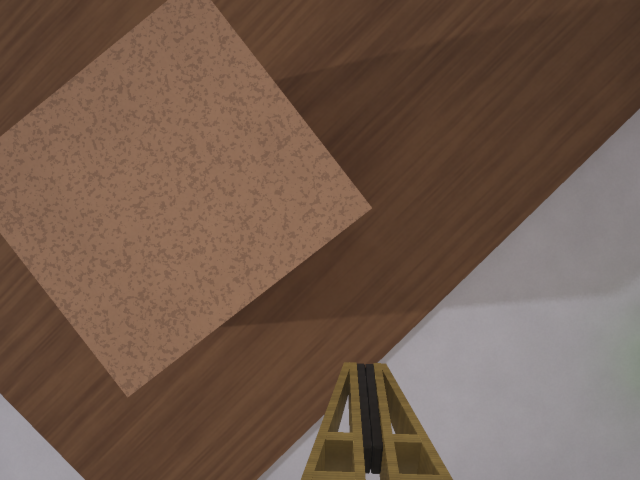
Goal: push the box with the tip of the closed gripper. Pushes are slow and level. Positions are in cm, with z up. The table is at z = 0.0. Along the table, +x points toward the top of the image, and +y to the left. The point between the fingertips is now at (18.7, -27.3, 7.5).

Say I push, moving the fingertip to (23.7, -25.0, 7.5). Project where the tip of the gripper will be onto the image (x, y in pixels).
(284, 199)

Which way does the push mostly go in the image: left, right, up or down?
up

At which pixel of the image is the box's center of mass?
(206, 201)

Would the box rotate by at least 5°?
Yes.

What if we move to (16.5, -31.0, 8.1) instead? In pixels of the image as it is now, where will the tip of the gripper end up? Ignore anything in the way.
(502, 461)

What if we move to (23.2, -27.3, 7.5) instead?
(364, 216)
